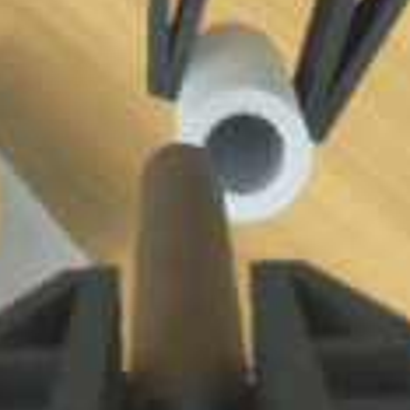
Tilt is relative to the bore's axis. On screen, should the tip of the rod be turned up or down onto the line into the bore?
up
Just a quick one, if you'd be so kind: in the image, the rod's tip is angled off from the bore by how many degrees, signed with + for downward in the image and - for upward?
+3°
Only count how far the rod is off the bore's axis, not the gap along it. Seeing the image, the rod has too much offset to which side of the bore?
The left
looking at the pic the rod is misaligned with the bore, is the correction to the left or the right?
to the right
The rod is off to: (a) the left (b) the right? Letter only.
a
